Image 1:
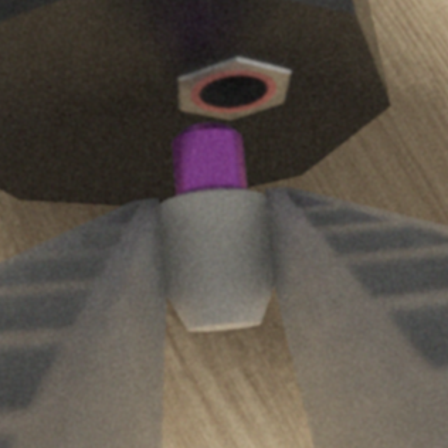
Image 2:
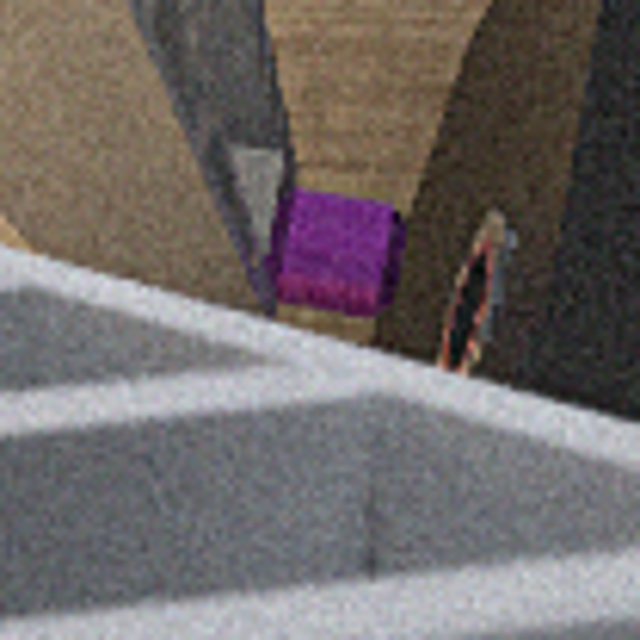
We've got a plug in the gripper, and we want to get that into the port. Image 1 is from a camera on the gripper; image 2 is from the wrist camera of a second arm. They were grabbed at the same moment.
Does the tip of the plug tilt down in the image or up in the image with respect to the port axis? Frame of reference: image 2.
up
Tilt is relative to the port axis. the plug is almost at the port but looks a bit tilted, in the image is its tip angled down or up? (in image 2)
its tip is angled up.
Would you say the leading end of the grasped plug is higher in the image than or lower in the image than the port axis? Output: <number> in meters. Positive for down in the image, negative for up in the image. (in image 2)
-0.003
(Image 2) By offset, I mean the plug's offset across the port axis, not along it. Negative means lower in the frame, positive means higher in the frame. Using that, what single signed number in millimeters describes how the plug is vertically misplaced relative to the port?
+3 mm
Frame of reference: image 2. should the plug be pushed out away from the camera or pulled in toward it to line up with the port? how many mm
pulled in toward the camera, 5 mm
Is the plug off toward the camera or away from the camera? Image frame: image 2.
away from the camera
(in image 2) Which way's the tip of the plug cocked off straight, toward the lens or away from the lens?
Toward
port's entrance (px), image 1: (233,92)
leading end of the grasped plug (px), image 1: (206,131)
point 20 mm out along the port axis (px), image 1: (245,189)
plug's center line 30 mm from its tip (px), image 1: (220,291)
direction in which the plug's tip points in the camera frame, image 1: [-0.11, -0.98, 0.18]
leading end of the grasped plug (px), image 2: (399,264)
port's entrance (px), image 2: (466,311)
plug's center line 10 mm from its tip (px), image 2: (305,248)
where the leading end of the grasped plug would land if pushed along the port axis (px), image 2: (466,282)
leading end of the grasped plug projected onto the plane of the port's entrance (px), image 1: (203,97)
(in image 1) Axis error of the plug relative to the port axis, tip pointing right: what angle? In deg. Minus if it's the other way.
1
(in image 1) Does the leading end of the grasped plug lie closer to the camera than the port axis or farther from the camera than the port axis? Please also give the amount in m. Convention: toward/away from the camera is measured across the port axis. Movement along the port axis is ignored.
farther, 0.001 m
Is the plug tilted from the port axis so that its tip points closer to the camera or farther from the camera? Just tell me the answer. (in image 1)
closer
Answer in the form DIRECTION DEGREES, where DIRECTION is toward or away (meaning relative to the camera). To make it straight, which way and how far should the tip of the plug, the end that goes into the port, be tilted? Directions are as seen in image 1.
away 7
